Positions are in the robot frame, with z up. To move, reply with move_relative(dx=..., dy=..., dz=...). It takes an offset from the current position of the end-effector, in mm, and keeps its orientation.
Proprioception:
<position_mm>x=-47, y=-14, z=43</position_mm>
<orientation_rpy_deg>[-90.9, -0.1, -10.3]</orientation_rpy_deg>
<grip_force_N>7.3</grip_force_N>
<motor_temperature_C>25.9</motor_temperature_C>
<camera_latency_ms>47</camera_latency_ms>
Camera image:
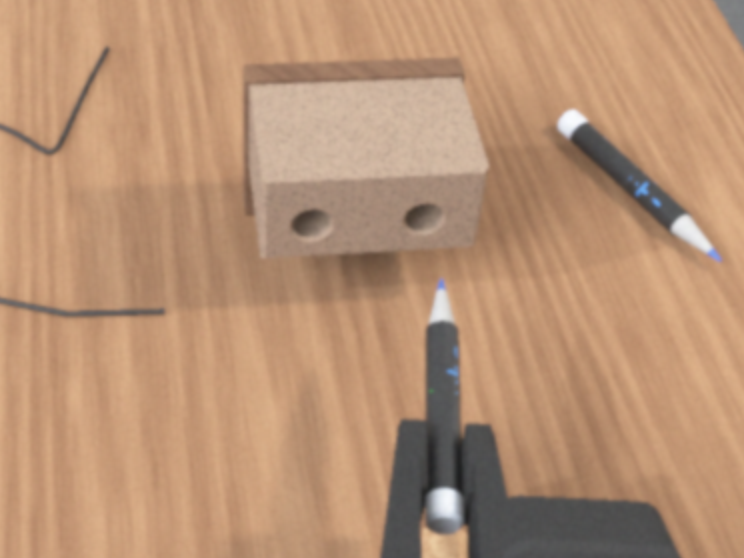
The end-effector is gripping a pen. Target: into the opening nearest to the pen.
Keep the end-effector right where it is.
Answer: move_relative(dx=0, dy=0, dz=0)
